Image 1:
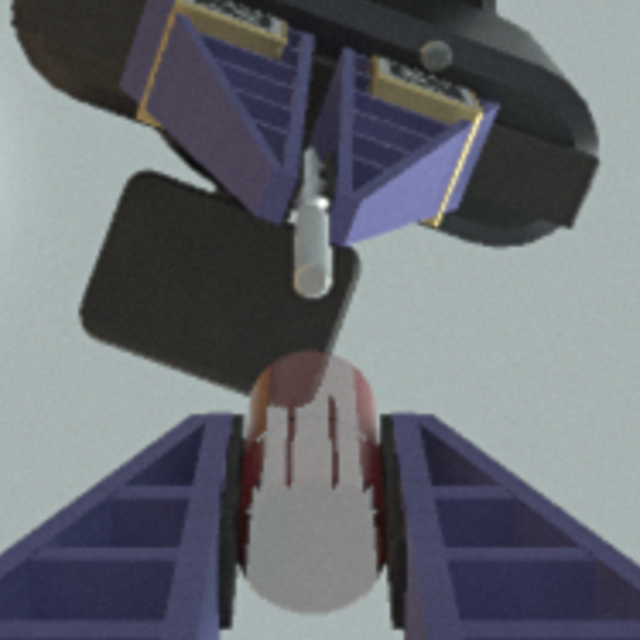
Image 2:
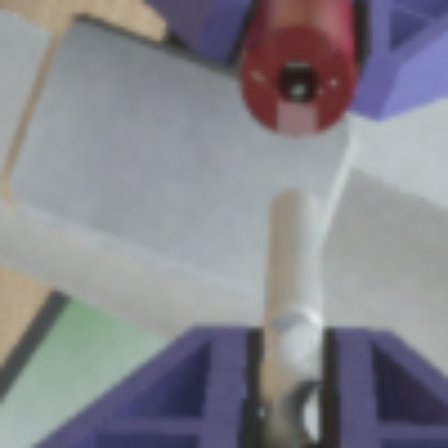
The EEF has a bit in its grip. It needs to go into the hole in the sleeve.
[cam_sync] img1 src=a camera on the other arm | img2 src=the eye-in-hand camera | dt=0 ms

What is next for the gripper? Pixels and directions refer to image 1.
It's lined up and straight, so slide it straight in.
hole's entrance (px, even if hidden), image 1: (312,409)
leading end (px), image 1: (312,281)
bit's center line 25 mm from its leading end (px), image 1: (312,219)
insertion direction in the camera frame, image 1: [0.00, 0.35, -0.94]
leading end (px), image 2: (294,211)
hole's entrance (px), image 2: (297,82)
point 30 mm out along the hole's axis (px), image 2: (295,185)
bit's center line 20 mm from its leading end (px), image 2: (292,307)
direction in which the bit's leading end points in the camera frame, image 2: [0.01, -0.37, 0.93]
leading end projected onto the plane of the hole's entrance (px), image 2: (297,82)
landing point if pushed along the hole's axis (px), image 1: (312,409)
